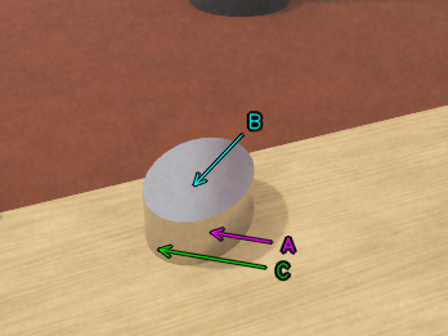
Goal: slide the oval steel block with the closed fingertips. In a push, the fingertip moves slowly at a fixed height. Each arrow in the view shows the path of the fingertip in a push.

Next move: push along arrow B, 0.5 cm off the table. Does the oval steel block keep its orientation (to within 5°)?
No.
